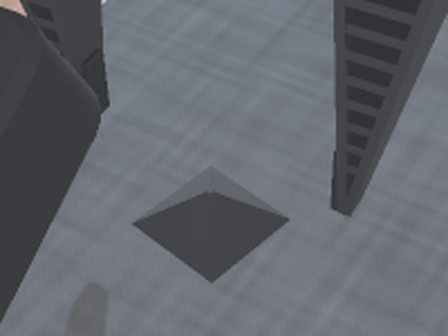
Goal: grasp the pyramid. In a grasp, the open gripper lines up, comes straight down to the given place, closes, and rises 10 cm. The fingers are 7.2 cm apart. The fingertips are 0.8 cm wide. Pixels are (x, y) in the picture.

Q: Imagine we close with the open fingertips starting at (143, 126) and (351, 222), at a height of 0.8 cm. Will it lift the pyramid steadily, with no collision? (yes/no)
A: no
